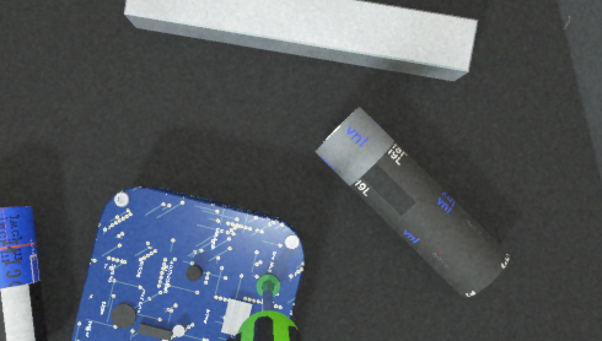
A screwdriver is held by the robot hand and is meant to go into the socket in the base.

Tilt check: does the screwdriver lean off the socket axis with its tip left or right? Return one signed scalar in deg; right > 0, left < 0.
-1

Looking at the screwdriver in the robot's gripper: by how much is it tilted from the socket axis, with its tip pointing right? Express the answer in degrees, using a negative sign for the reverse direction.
-1

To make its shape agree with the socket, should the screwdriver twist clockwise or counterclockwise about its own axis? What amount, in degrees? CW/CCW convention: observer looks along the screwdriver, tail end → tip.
Hard to tell from this view: somewhere between 21° clockwise and 7° counterclockwise. I'd look again from closer, or from another side.

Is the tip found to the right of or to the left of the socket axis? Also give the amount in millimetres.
Left, 0.1 mm

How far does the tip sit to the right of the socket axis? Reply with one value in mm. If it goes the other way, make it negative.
-0.1

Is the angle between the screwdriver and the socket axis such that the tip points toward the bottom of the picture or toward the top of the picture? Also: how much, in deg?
Up, 5°

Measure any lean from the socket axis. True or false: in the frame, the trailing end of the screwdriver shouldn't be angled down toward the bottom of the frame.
True

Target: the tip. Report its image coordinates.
(267,287)

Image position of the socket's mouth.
(268,286)

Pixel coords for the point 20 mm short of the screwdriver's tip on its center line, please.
(267,304)

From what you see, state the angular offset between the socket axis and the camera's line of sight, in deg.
9°

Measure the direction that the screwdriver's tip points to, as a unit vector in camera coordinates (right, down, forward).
[0.00, -0.12, 0.99]

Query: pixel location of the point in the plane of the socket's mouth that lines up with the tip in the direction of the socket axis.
(267,287)

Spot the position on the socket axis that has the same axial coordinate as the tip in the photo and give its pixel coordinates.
(268,286)

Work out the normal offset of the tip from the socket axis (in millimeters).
0.2 mm
